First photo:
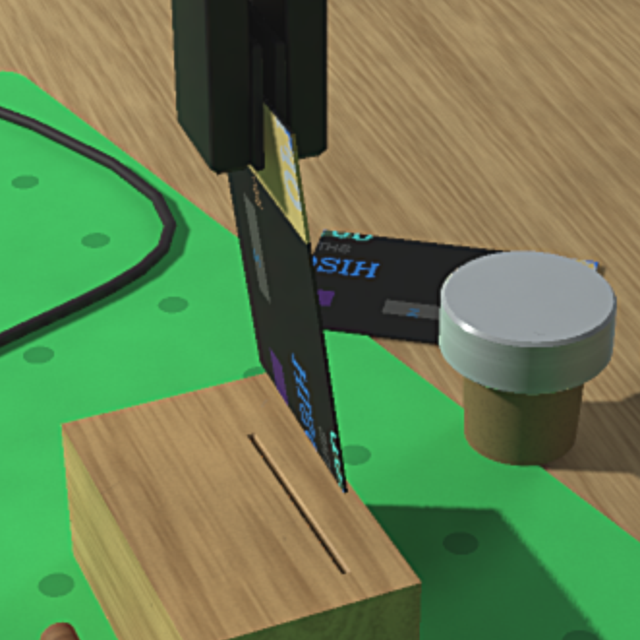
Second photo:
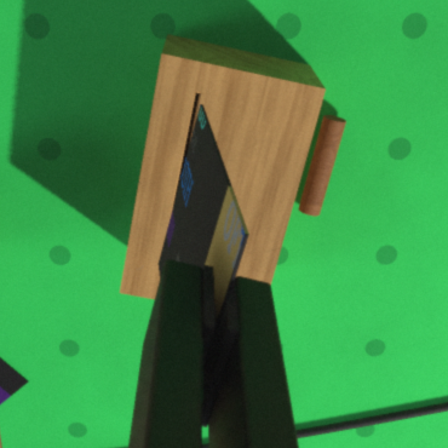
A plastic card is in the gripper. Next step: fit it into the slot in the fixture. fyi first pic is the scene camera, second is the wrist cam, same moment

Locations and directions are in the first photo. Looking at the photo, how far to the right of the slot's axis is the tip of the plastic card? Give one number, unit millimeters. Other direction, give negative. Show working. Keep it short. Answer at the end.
Leading end at x=301, y=425, slot at x=296, y=500
Gap along the axis ≈ 22.7 mm
Pushed straight in, it lands at x=302, y=506
Its miss has a component of 6.5 px to the right
Scale that way ≈ 4.41 px/mm
Offset = 6.5 / 4.41 = 1.5 mm
=> 1.5
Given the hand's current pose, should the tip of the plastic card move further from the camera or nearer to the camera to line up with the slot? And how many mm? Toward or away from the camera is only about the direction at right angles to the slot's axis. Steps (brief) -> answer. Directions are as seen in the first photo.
The first photo: leading end at x=301, y=425, slot at x=296, y=500
The second photo: leading end at x=179, y=188, slot at x=181, y=172
Let g be the gap along the axis, d the offset away from the first photo's camera, and s the offset to the right in the first photo
s ≈ 1.5 mm
In the first photo it looks 16.5 mm out along the axis: 0.79 g + 0.62 d = 16.5
In the second photo it looks 4.7 mm out along the axis: 0.32 g + 0.83 d - 0.46 s = 4.7
Solving: g = 22.6 mm, d = -2.2 mm
=> Further, 2.2 mm
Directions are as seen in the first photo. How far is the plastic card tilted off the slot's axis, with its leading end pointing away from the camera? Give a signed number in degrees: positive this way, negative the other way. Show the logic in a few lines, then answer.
If it were straight, the plastic card would be seen about 54° from end-on
It's seen about 53° from end-on
Its tail end leans 54 - 53 = 1° nearer to the camera, so its leading end points further from the camera
=> 1
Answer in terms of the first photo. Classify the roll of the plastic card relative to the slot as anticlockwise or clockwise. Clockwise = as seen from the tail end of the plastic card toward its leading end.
Clockwise
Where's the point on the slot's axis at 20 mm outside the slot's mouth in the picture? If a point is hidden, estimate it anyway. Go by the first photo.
x=295, y=429
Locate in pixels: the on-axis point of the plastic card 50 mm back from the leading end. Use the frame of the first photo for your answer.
x=270, y=232
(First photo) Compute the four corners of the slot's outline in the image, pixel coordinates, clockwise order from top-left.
x=250, y=438, x=255, y=437, x=345, y=568, x=340, y=569
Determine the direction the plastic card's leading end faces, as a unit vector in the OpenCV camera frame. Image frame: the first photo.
[0.13, 0.81, 0.58]
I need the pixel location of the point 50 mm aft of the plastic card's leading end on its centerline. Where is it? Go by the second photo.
x=194, y=265
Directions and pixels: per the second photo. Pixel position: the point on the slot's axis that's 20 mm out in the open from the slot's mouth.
x=179, y=193
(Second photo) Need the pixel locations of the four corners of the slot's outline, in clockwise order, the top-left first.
x=195, y=96, x=199, y=97, x=169, y=242, x=165, y=242
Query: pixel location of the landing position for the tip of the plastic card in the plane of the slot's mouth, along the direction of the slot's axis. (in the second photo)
x=181, y=165
